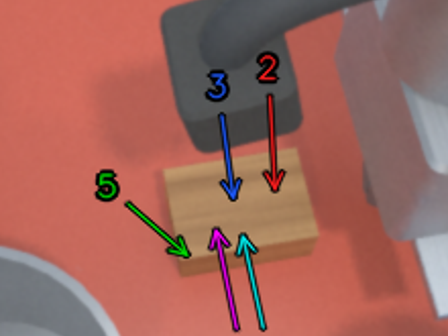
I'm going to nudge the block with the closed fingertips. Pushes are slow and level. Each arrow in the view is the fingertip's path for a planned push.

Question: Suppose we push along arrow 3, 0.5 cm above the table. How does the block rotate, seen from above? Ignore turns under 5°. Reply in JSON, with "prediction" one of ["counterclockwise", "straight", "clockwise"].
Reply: {"prediction": "straight"}
